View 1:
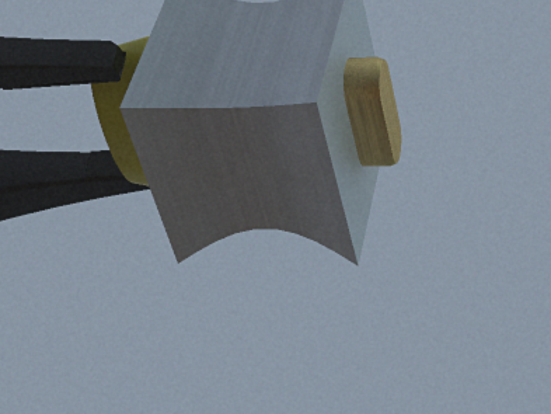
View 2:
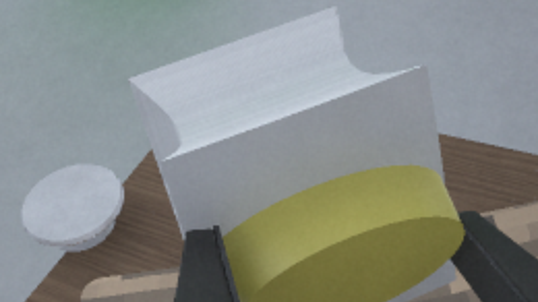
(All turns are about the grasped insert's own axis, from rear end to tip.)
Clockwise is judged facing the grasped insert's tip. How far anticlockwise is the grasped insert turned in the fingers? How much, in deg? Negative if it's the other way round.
-16.6
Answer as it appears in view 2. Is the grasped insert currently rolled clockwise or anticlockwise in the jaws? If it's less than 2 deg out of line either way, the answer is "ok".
anticlockwise
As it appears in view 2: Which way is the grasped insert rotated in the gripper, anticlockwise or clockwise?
anticlockwise
